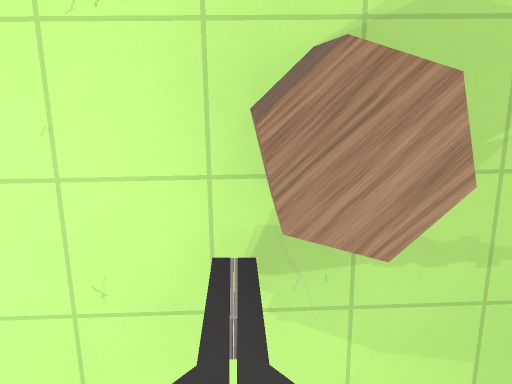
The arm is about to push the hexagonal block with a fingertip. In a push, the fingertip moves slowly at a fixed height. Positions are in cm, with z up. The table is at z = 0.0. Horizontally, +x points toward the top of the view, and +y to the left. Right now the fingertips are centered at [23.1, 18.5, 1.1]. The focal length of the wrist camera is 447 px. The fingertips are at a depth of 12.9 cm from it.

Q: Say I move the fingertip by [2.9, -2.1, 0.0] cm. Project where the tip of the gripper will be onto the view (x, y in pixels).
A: [308, 180]

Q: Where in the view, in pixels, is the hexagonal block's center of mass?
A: [347, 142]

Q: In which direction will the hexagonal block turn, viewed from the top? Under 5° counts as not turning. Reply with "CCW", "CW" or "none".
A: none
